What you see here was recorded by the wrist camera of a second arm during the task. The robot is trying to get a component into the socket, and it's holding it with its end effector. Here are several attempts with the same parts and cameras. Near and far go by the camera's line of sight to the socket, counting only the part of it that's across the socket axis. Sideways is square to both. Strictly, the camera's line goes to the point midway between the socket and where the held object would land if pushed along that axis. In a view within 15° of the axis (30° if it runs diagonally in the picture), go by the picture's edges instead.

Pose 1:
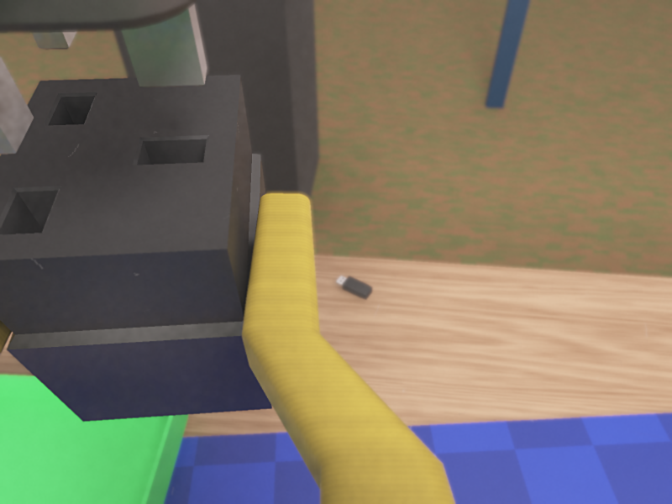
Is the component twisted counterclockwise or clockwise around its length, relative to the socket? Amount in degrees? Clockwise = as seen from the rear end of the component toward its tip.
0°
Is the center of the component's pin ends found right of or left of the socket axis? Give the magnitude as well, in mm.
right, 2.8 mm
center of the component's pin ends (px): (115, 81)
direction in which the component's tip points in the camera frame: [-0.02, 0.63, 0.78]
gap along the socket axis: 11.2 mm

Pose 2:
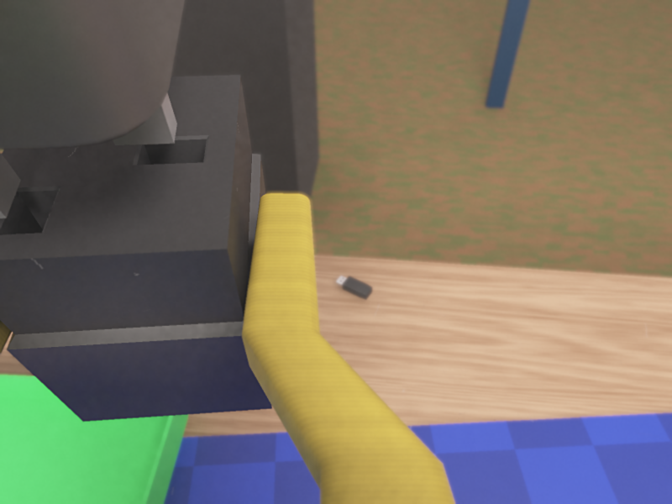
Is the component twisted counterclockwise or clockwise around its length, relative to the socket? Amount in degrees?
0°
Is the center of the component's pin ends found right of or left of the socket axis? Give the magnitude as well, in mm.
left, 2.5 mm
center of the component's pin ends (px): (93, 139)
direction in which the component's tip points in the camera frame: [-0.02, 0.57, 0.82]
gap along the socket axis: 2.3 mm
